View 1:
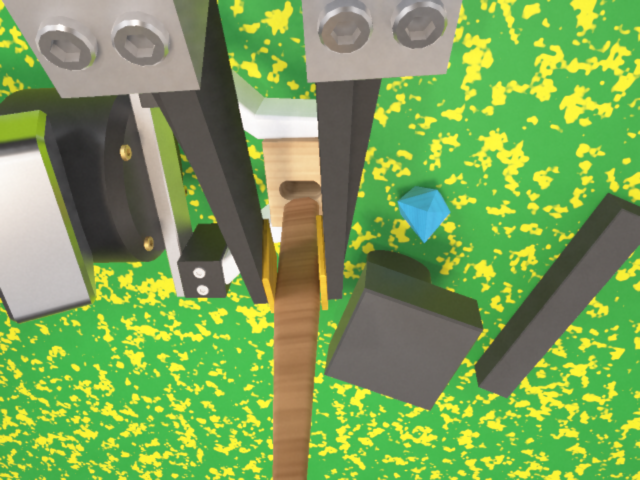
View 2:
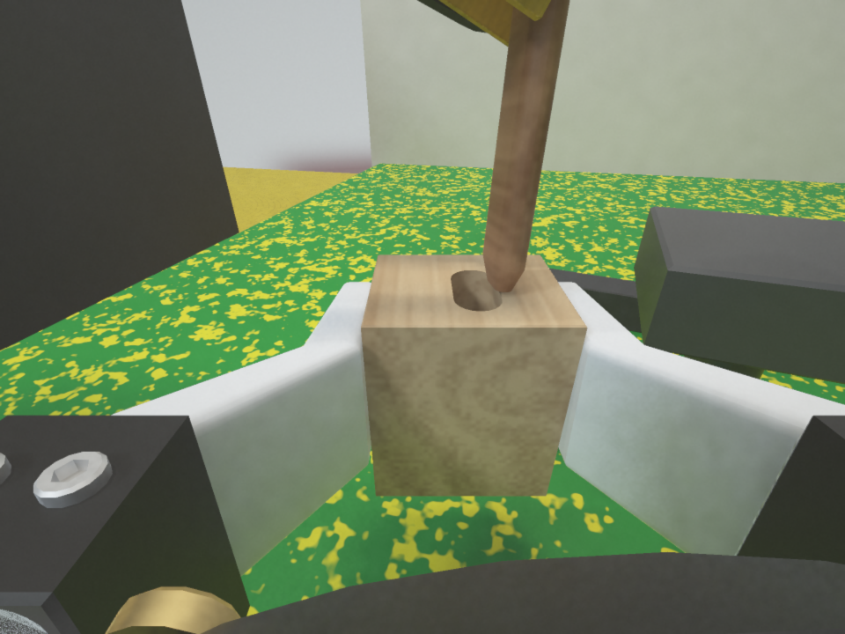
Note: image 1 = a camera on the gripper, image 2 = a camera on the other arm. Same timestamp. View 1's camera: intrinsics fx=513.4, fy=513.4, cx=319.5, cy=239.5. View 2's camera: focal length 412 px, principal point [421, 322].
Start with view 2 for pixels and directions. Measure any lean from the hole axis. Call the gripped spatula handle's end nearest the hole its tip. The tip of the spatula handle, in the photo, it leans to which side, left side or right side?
left
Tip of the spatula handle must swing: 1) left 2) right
2
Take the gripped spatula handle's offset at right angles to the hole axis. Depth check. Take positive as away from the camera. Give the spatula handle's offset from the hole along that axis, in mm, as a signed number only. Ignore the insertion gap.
+1
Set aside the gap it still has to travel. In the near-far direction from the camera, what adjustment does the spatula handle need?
Move it nearer the camera.
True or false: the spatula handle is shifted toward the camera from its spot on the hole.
False
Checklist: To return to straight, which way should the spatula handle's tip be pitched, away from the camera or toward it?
The tip should be pitched 8° away from the camera.
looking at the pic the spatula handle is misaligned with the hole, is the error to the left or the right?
to the right
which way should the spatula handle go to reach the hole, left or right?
left
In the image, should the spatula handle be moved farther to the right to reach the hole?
No
